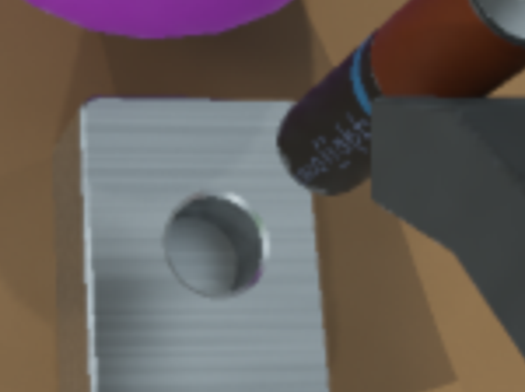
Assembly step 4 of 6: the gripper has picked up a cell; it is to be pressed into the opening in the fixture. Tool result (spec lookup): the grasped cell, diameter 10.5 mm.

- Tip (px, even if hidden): [324, 147]
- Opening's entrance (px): [216, 243]
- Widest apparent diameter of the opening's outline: 101 px
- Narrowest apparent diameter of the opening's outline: 93 px
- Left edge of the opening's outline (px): [168, 241]
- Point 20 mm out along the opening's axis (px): [262, 209]
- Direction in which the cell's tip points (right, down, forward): [-0.23, 0.36, 0.90]
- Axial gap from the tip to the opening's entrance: 44.3 mm
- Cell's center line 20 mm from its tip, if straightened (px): [397, 89]
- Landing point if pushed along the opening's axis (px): [209, 237]
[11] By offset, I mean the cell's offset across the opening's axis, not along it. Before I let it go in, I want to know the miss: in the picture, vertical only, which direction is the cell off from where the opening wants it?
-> Up
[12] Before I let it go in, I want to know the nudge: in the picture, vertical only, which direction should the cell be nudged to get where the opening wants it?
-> Down
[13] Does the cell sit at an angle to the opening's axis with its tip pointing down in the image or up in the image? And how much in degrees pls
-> Down, 2°
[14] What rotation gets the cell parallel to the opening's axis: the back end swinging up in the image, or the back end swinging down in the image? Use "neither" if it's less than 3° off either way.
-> neither
